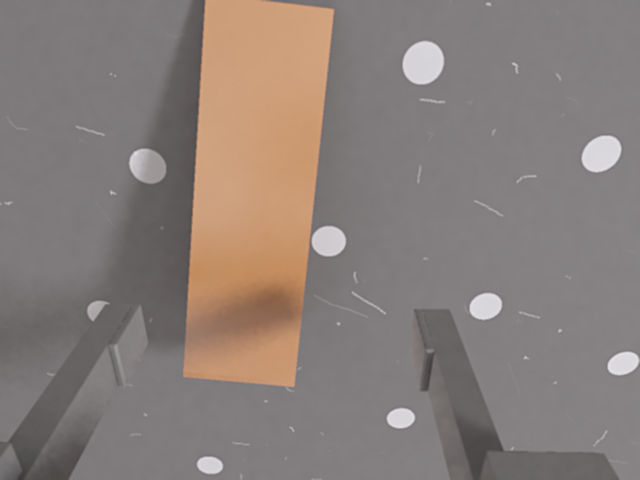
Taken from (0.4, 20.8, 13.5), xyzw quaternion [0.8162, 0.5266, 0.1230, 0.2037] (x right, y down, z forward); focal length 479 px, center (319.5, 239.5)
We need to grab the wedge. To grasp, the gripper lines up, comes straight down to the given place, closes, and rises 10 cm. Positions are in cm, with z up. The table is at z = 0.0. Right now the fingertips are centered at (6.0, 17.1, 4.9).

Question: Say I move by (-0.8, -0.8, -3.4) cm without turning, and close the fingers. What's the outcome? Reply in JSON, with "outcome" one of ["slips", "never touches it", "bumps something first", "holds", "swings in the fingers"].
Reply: {"outcome": "holds"}
